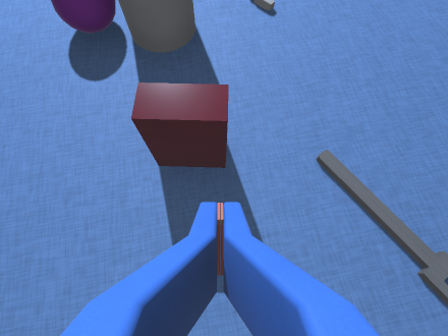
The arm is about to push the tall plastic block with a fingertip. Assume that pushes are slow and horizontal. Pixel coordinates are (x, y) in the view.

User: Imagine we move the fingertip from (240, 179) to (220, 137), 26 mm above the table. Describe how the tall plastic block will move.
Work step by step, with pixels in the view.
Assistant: In the view, it goes mostly up.
The center of mass is at (188, 131). Projected to the push's height, it's at (190, 140).
The push's line passes right of the center of mass.
Pushing up, right of the center of mass, turns it counterclockwise.
Answer: It slides, and turns counterclockwise by about 35° (seen from above).
